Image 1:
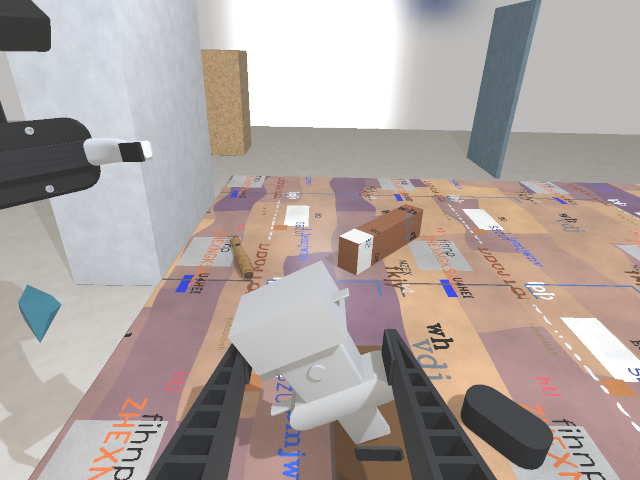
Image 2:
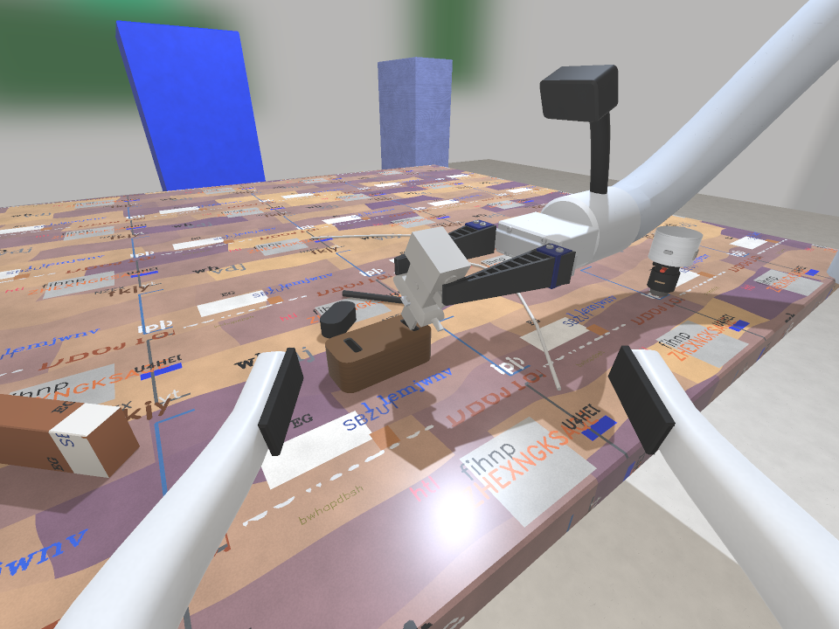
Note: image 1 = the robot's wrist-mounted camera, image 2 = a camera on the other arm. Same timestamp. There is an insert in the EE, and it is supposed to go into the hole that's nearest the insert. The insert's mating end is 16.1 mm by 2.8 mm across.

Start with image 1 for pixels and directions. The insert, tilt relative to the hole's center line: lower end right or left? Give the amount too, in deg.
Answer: Right, 28 degrees

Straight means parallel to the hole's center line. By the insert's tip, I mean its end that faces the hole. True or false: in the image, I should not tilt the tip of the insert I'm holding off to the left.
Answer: False

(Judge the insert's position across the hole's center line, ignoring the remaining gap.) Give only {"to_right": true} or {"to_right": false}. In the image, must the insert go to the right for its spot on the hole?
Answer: {"to_right": true}

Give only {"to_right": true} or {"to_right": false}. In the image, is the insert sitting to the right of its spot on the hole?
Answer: {"to_right": false}

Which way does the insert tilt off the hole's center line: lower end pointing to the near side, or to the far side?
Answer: Far side

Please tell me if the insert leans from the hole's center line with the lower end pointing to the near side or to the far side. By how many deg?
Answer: Far side, 8 degrees

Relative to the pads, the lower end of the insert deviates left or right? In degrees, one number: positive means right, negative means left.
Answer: 29

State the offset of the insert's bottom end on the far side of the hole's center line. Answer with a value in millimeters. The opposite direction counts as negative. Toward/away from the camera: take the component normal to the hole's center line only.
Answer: 3.2

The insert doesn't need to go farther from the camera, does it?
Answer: No, it doesn't.

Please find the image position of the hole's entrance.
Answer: [379, 453]

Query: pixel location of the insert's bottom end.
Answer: [372, 436]

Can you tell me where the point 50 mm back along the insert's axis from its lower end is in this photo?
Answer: [317, 355]

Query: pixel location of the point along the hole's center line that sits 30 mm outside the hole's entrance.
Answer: [386, 402]

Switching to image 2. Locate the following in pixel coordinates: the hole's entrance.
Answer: [409, 324]

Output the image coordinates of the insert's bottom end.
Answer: [407, 321]

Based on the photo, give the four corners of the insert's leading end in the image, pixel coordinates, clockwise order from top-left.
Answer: [401, 314], [403, 313], [413, 329], [410, 330]

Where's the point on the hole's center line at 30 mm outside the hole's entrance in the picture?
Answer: [409, 289]

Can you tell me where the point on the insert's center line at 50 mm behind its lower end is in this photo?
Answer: [426, 279]

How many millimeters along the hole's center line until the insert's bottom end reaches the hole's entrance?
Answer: 5.3 mm

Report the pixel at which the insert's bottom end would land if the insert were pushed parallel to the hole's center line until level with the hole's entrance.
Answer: [407, 327]

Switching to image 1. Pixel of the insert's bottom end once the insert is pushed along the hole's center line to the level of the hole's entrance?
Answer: [371, 444]

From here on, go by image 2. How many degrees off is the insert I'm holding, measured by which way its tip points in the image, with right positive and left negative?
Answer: -15°

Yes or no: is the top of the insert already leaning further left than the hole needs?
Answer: no
